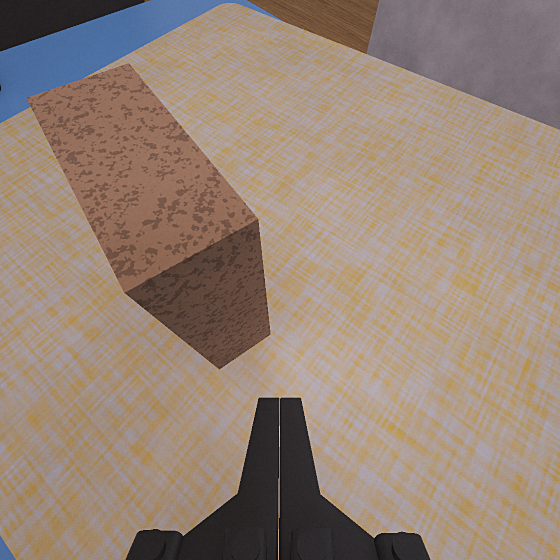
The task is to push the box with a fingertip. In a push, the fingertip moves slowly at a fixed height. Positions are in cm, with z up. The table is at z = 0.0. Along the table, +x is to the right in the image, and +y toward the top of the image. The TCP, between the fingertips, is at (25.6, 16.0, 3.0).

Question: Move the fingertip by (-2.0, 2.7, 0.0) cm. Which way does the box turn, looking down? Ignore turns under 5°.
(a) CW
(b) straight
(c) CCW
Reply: b
